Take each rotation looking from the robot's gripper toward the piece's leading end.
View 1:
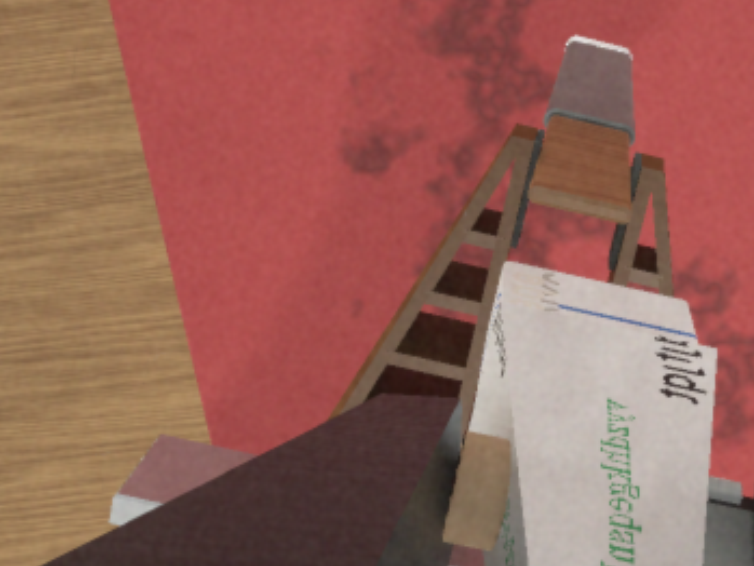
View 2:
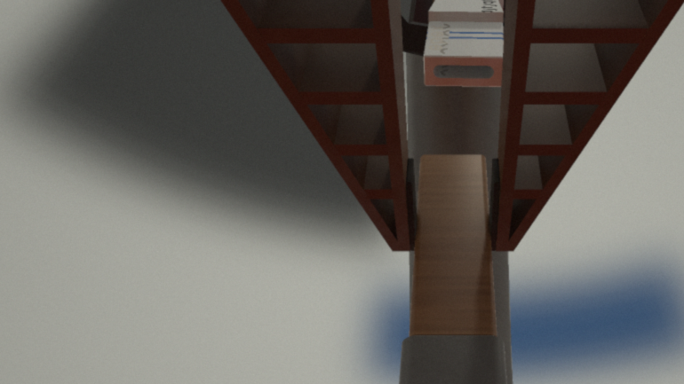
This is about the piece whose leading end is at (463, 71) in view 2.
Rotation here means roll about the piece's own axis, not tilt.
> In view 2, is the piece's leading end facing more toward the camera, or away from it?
toward
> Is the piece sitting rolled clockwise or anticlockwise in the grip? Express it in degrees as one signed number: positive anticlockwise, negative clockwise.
-11
